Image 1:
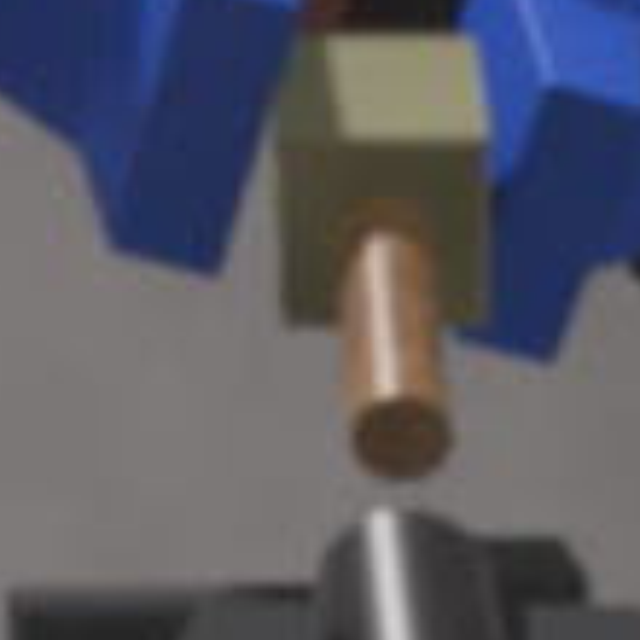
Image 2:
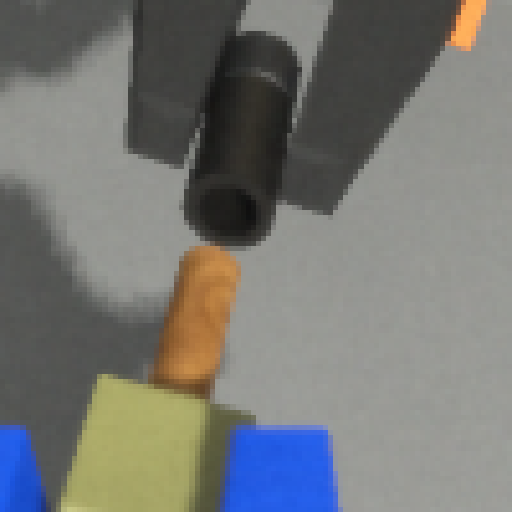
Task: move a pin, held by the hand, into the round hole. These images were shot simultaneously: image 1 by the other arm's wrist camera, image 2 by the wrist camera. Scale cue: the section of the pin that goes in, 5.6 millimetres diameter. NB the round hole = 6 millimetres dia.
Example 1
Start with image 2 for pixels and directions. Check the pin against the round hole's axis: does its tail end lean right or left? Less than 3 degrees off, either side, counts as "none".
none
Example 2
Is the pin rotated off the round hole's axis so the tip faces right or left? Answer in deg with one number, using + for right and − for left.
1
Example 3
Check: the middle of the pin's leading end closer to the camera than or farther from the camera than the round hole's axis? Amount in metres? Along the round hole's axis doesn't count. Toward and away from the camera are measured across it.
0.002 m closer
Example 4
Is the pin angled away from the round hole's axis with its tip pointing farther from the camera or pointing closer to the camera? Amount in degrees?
1 degree farther
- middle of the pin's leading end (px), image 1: [401, 439]
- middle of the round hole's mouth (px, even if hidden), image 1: [404, 584]
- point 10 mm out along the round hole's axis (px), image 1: [391, 483]
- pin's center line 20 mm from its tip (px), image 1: [386, 264]
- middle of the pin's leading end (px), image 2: [210, 269]
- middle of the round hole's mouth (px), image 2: [229, 211]
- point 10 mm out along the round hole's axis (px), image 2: [215, 276]
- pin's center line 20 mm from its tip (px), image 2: [172, 417]
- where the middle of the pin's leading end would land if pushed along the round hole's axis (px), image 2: [226, 194]
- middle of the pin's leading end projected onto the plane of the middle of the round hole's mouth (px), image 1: [416, 553]
